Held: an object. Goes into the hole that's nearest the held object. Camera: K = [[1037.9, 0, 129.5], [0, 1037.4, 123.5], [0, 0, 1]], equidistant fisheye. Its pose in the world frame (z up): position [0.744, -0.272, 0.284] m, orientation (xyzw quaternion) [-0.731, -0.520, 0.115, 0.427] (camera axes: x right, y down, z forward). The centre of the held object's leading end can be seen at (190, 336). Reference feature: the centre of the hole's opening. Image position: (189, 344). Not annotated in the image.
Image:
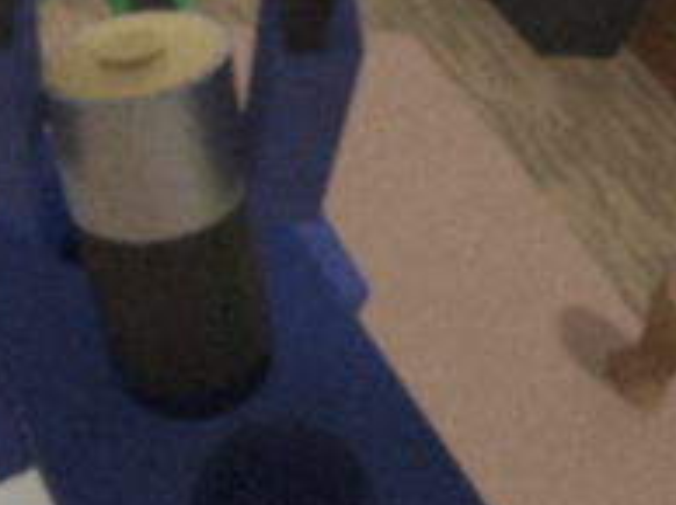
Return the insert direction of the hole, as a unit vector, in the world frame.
[0.00, 0.35, -0.94]
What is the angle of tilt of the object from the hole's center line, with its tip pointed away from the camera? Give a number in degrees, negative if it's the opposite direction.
-17
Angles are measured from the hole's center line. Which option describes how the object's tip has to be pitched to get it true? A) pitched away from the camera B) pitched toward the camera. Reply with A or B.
A
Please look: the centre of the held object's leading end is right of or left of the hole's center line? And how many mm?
0 mm
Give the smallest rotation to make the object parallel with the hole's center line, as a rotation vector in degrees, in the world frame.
[0, 18, 7]
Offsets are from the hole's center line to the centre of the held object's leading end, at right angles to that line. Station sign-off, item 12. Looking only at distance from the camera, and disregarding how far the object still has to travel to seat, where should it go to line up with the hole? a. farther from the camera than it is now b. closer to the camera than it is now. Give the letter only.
a
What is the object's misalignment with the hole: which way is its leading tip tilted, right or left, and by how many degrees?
Right, 9 degrees
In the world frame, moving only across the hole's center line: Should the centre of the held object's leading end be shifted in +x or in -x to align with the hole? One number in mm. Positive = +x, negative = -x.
-2
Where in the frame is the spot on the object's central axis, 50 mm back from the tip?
(131, 53)
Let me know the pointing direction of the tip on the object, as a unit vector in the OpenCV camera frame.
[0.18, 0.85, 0.50]
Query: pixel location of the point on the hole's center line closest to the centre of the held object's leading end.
(190, 324)
